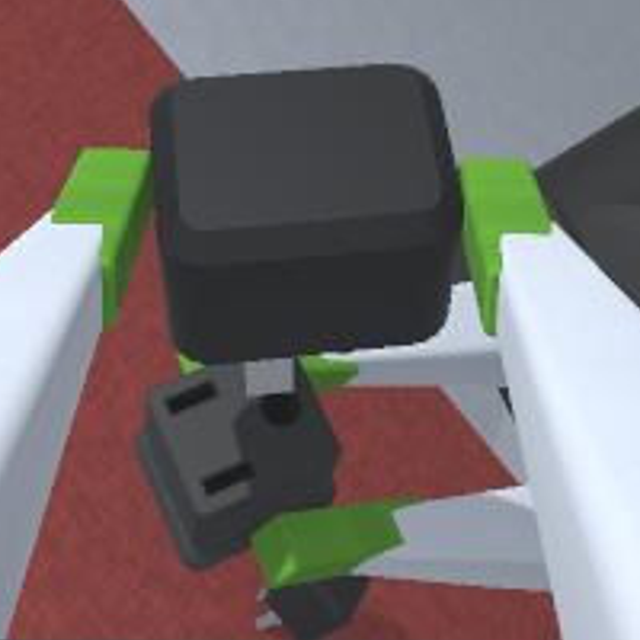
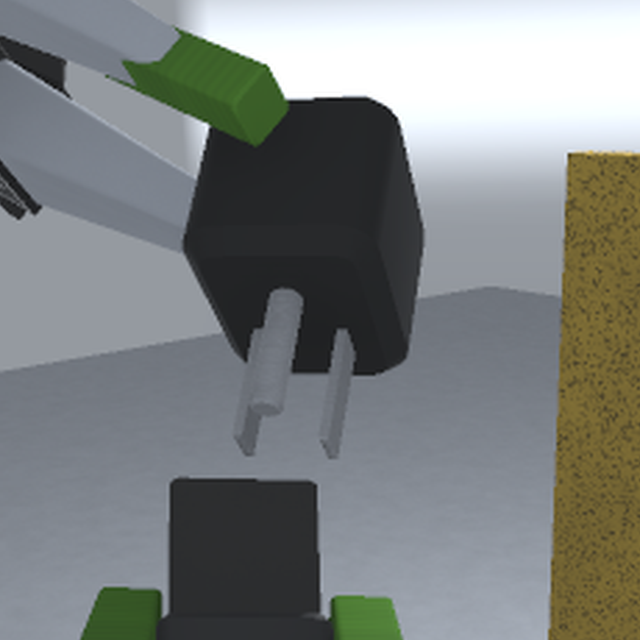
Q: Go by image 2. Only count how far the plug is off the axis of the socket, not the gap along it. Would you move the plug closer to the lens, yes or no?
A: No
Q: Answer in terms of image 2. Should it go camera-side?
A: No.
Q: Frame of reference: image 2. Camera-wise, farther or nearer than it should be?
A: Nearer
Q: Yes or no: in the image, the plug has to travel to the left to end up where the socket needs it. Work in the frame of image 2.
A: Yes
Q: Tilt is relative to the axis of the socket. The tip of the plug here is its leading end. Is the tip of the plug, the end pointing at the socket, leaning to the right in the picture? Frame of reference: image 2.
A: No
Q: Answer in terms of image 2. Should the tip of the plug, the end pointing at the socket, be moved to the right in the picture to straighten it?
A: Yes
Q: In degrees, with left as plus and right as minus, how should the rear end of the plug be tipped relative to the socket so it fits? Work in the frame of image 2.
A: +11°
